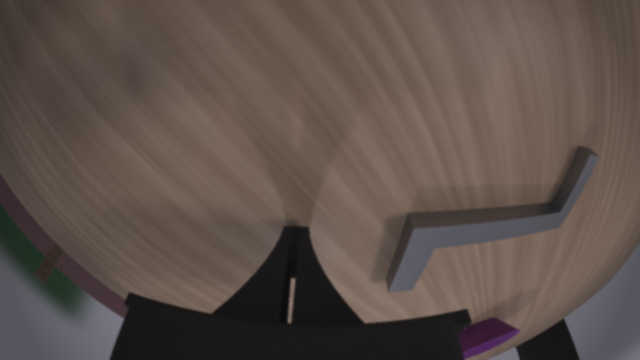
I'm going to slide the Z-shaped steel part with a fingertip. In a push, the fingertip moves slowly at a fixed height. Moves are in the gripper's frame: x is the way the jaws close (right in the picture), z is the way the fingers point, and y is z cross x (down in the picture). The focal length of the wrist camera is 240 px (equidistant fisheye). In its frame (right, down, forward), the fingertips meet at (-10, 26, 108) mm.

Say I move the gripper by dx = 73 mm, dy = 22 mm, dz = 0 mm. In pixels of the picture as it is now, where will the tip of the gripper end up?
(429, 258)

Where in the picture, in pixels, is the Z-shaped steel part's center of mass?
(505, 223)

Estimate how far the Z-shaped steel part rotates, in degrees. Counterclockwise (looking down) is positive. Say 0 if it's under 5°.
9
